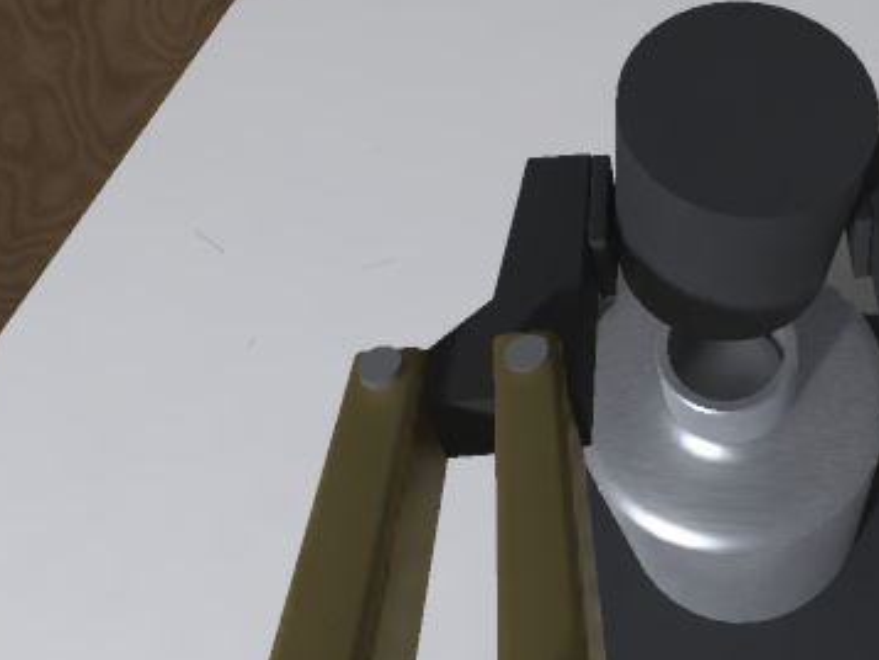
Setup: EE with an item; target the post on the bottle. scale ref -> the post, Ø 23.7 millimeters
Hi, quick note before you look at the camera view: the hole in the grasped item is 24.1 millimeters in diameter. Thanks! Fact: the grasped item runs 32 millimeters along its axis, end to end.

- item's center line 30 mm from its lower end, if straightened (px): (712, 116)
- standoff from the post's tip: 37.0 mm
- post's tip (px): (726, 344)
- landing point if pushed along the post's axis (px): (733, 346)
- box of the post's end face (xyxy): [657, 281, 795, 411]
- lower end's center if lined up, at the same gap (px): (715, 240)
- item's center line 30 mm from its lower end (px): (747, 111)

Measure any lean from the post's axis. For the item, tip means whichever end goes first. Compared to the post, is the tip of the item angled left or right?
Left.
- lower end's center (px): (724, 242)
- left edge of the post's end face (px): (657, 351)

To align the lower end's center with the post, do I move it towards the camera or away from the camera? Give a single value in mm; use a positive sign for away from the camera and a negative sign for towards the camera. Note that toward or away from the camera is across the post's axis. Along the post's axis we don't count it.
0.6

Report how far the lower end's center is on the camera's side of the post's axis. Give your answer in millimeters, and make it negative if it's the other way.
0.6
